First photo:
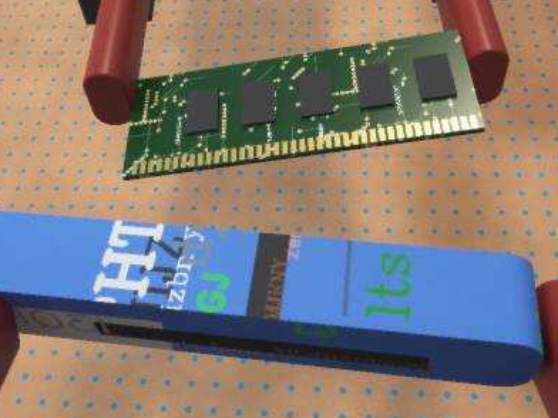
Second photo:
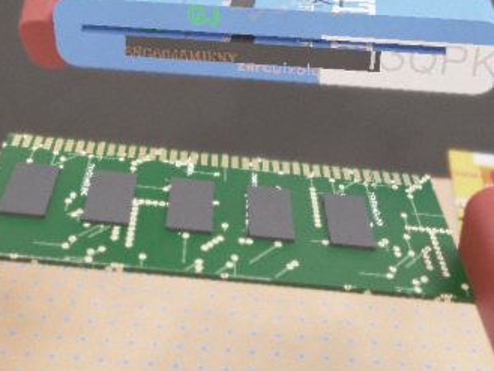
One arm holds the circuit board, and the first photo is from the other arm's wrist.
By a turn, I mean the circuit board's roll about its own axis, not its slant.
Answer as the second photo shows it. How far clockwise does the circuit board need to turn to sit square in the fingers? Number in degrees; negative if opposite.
-8

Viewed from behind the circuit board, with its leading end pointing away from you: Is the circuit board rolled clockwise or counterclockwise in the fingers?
Clockwise

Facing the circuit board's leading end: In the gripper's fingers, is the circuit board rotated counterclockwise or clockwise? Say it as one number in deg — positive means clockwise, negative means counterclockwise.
-8

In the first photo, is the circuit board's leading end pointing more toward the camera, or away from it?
Toward

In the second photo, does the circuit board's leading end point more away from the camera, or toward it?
Away

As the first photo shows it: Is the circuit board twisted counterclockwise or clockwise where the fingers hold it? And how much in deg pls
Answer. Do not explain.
8° counterclockwise
